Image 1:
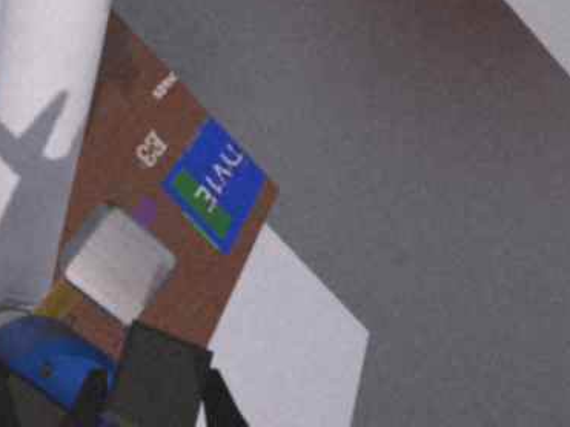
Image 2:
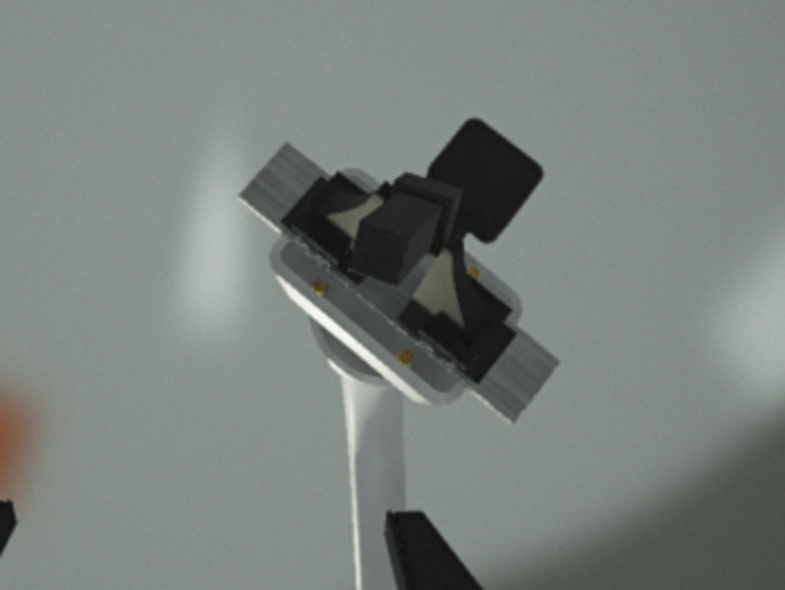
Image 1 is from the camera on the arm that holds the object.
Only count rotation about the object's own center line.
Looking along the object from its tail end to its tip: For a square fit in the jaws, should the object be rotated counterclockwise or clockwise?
Counterclockwise
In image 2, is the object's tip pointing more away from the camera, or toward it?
Toward
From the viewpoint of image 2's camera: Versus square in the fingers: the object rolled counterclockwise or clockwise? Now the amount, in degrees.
Counterclockwise, 20°
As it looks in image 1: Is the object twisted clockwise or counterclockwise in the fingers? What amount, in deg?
Clockwise, 20°
